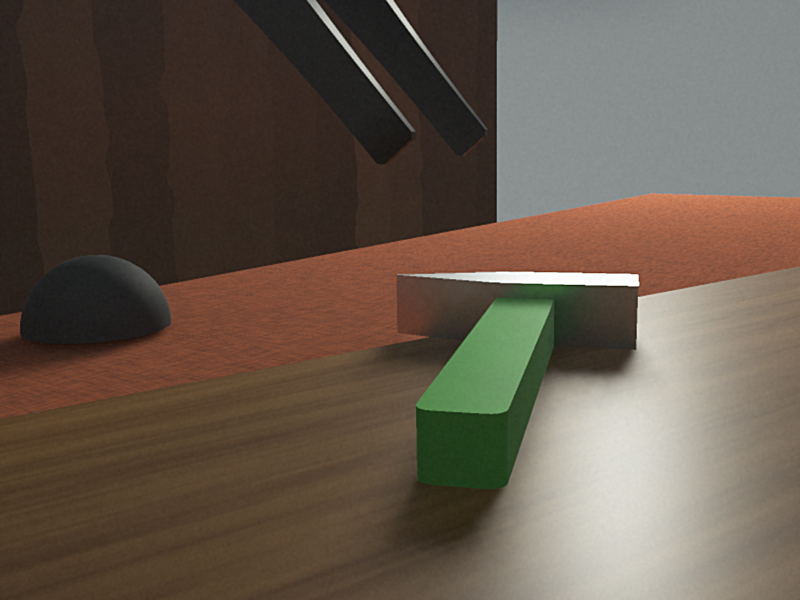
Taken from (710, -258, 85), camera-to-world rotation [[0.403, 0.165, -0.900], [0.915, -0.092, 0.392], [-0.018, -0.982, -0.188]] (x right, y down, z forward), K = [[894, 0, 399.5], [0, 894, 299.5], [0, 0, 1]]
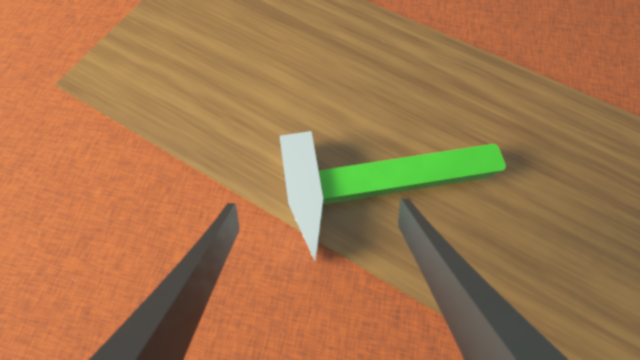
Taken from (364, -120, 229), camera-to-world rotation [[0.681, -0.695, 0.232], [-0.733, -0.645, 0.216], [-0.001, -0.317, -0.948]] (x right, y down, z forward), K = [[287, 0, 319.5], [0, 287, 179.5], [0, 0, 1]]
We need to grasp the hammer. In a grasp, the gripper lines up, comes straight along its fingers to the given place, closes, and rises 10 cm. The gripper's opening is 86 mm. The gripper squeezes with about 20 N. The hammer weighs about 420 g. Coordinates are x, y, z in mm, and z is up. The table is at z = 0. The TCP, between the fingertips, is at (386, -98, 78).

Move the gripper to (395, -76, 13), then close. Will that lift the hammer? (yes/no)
yes

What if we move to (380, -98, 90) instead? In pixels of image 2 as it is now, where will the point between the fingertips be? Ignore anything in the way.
(309, 217)

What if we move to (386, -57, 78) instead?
(265, 165)
